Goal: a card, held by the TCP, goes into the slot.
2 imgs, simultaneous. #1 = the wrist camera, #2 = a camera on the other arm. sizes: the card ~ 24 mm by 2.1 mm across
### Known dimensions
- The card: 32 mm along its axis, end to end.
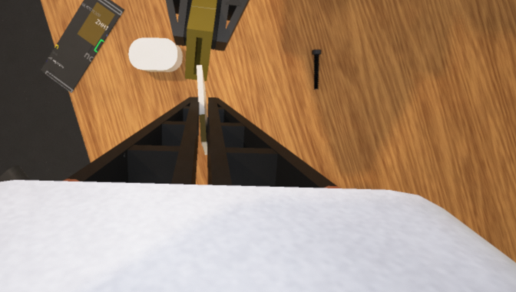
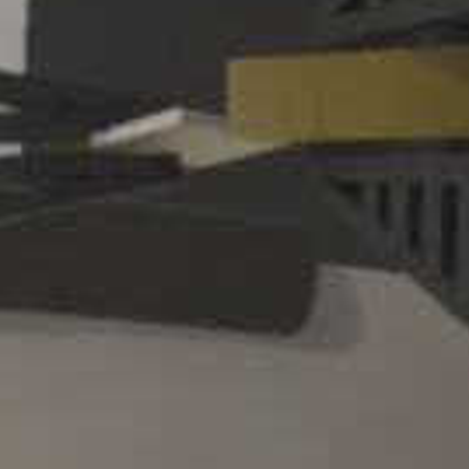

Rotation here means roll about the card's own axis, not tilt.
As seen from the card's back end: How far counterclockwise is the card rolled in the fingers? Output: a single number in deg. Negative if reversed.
4

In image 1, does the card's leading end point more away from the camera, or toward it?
away
